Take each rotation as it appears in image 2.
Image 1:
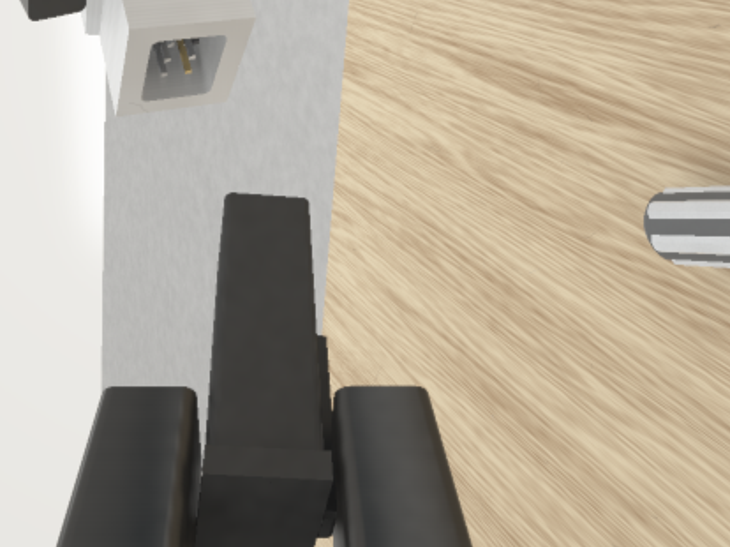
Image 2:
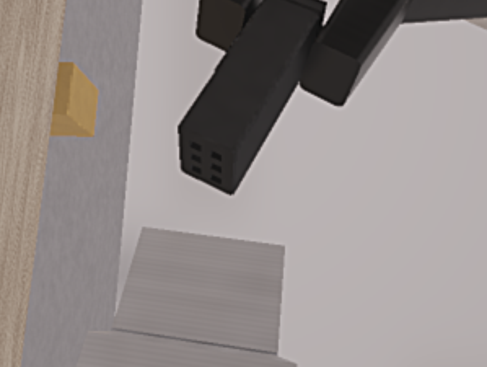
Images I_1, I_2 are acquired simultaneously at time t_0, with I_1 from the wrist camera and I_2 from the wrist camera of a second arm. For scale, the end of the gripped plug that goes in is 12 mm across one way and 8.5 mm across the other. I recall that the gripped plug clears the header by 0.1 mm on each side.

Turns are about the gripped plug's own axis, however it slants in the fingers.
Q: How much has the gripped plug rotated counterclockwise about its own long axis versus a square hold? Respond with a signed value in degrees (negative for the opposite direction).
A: 6
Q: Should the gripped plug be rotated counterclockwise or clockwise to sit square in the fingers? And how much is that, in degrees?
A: 6 degrees clockwise
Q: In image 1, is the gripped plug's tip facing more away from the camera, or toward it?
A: away
